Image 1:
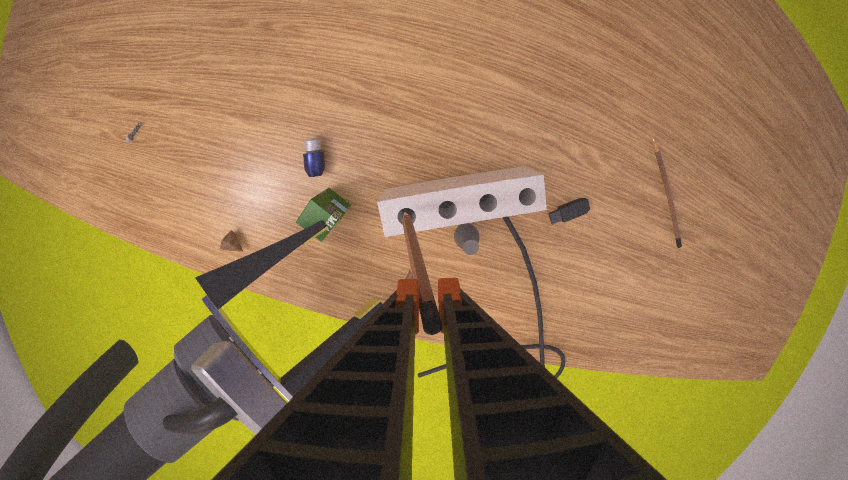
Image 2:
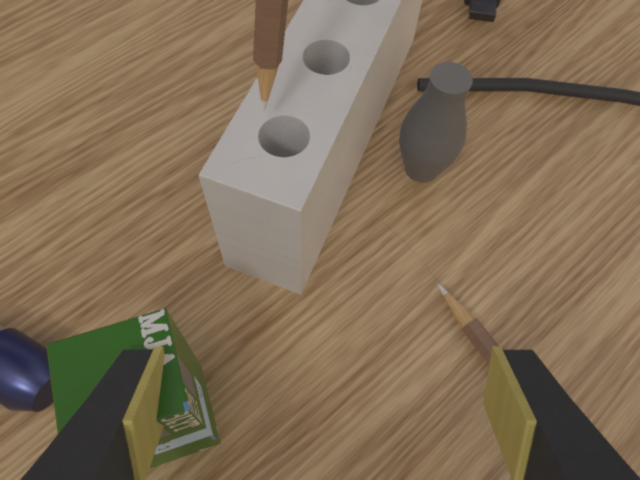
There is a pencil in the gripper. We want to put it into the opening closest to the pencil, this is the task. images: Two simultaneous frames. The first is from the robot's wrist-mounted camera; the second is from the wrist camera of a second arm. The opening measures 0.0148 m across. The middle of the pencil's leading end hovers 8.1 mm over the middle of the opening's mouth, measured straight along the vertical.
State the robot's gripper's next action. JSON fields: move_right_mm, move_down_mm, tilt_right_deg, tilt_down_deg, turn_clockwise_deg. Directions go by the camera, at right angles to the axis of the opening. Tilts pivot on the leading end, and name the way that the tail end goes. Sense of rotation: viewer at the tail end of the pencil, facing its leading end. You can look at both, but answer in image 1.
{"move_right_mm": 0.8, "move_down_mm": 5.8, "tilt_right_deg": -7, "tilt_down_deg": -3, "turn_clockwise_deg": 0}
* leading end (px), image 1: (405, 212)
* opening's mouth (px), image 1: (406, 216)
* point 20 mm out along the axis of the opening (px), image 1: (405, 223)
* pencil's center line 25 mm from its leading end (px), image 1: (407, 222)
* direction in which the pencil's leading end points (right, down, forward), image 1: [-0.12, -0.37, 0.92]
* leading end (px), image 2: (263, 110)
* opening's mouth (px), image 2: (284, 136)
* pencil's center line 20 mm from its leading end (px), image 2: (268, 50)
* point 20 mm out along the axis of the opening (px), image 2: (281, 86)
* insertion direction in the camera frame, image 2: [-0.03, 0.46, 0.89]
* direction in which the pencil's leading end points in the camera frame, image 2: [-0.14, 0.52, 0.84]
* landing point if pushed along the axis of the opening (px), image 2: (265, 129)
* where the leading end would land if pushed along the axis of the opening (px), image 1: (405, 209)
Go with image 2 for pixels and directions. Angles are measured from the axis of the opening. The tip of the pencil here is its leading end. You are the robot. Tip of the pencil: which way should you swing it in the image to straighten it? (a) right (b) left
a
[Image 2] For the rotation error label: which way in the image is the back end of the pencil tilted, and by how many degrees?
Right, 7°
